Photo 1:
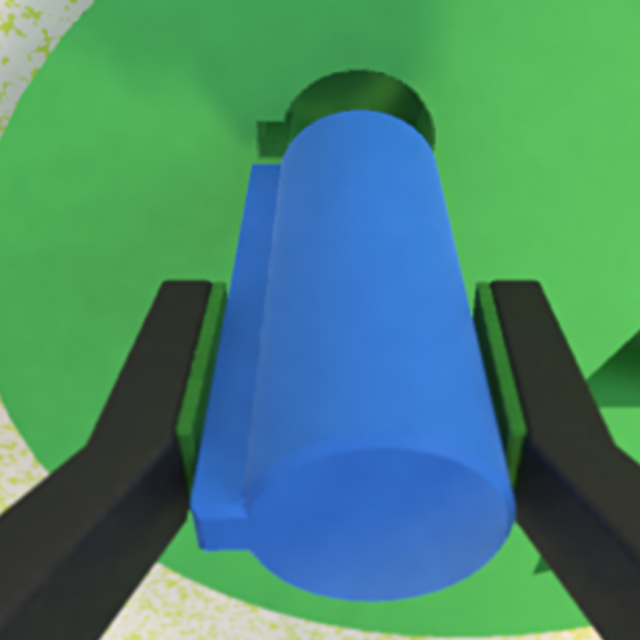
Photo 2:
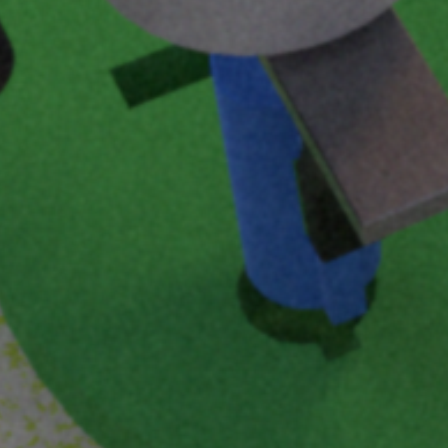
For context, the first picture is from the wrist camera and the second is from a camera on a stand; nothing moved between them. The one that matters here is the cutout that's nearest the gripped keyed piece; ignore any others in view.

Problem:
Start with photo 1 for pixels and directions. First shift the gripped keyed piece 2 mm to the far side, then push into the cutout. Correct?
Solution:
Not yet. That move goes the wrong way. Shift the gripped keyed piece 2 mm to the near side. Then guide it straight in.
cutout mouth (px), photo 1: (357, 140)
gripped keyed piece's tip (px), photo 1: (358, 178)
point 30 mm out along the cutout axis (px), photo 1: (359, 247)
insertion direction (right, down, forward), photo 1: [0.00, -0.52, 0.85]
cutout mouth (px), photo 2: (307, 285)
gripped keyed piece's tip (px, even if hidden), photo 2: (313, 255)
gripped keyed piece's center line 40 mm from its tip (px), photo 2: (294, 127)
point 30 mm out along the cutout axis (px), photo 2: (294, 195)
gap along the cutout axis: 9 mm
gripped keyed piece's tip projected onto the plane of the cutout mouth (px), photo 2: (317, 281)
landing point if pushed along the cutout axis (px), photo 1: (357, 150)

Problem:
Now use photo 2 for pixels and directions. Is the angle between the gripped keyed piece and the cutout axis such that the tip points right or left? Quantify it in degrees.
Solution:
0°
